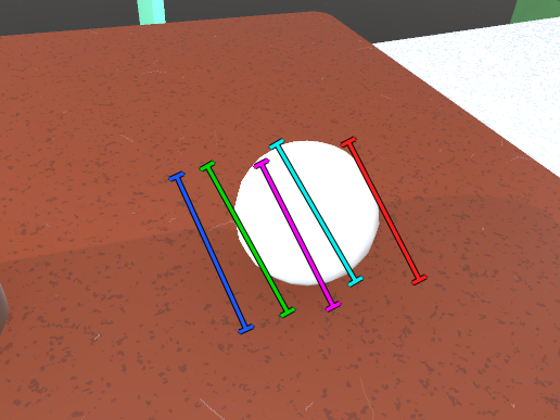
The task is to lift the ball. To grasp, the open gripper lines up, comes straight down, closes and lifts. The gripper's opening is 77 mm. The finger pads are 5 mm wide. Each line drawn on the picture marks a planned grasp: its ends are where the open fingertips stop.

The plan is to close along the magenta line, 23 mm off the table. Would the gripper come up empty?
No.
